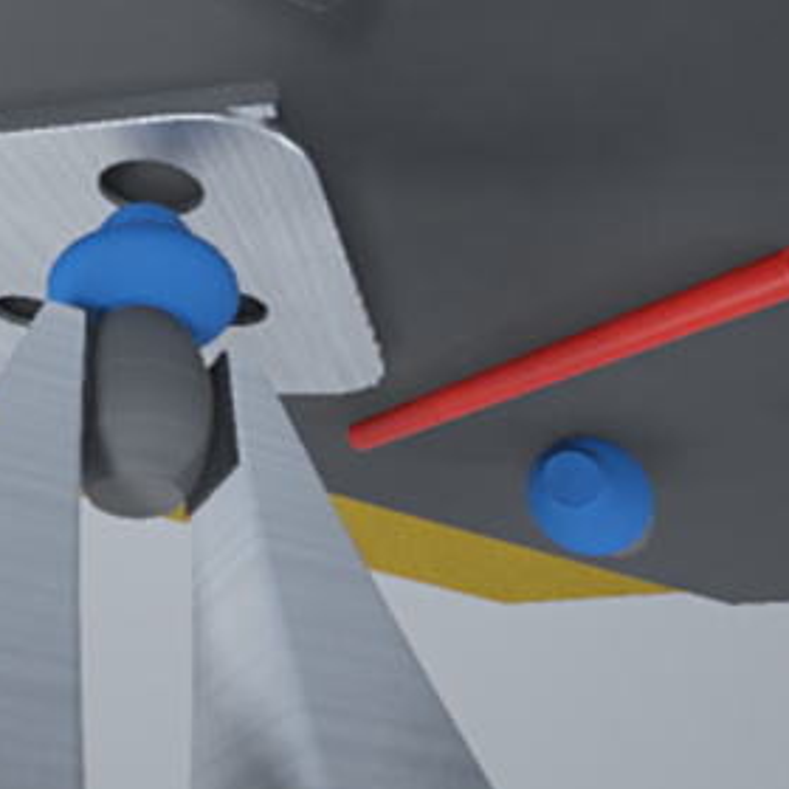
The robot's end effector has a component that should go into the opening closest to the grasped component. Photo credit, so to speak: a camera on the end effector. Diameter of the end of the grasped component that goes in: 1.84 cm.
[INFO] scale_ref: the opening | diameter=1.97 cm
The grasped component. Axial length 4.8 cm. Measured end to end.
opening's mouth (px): x=150, y=189
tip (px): x=144, y=232
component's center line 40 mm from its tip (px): x=137, y=442
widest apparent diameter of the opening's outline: 109 px
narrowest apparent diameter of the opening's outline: 57 px
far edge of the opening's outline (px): x=146, y=216
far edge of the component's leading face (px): x=141, y=259
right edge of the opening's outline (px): x=204, y=198
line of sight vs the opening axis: 59°
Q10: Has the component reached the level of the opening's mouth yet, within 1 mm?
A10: no
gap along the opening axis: 9 mm
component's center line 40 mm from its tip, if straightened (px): x=108, y=464
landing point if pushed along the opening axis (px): x=151, y=189
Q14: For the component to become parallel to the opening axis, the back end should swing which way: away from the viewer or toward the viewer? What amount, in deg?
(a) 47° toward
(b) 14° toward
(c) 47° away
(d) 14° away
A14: d
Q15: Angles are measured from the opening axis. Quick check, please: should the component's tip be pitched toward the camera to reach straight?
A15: Yes
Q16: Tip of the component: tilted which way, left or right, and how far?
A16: 5° to the left
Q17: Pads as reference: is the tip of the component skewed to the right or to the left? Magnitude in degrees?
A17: 0°
